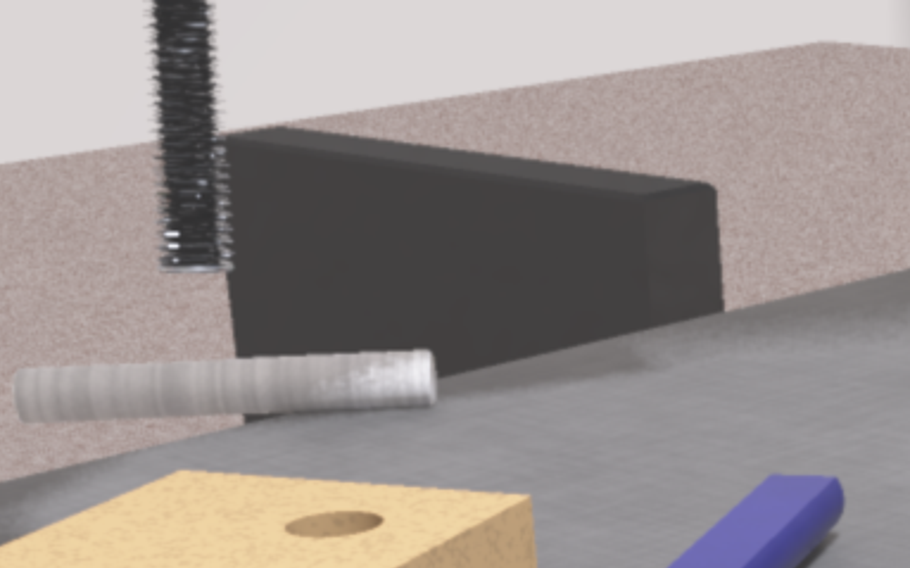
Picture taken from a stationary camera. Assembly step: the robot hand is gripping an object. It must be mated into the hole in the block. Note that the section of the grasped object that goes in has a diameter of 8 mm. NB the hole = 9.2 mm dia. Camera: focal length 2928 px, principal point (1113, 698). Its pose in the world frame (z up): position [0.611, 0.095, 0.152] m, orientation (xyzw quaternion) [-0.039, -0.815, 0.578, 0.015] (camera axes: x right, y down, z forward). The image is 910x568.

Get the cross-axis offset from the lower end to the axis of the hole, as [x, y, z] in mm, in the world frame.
[-18.8, 37.6, 0.0]
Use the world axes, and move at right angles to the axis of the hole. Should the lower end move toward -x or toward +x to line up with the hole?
-x
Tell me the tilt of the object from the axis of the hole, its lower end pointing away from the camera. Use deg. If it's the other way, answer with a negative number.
-6
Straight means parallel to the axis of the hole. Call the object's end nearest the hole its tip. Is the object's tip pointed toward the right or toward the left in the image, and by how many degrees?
Toward the left, 4°
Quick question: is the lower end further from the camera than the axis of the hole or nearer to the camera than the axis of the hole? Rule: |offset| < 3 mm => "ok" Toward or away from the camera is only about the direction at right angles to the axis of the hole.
Further
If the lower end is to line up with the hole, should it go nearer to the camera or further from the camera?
Nearer
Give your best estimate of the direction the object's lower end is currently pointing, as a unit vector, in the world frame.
[0.04, 0.11, -0.99]
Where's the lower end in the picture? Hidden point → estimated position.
(195, 270)
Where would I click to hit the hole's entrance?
(334, 524)
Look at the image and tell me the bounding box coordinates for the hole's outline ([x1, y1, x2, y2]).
[284, 511, 384, 537]
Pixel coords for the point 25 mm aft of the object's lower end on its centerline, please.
(182, 25)
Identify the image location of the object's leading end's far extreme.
(195, 268)
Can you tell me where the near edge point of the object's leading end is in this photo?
(195, 273)
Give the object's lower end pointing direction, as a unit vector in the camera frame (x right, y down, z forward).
[-0.01, 0.98, 0.22]
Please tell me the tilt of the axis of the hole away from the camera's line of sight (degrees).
75°
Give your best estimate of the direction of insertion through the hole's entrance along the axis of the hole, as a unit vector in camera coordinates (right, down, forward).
[0.02, 0.94, 0.33]
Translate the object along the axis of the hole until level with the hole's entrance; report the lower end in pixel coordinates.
(216, 435)
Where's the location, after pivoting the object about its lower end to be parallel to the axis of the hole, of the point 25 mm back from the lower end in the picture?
(164, 27)
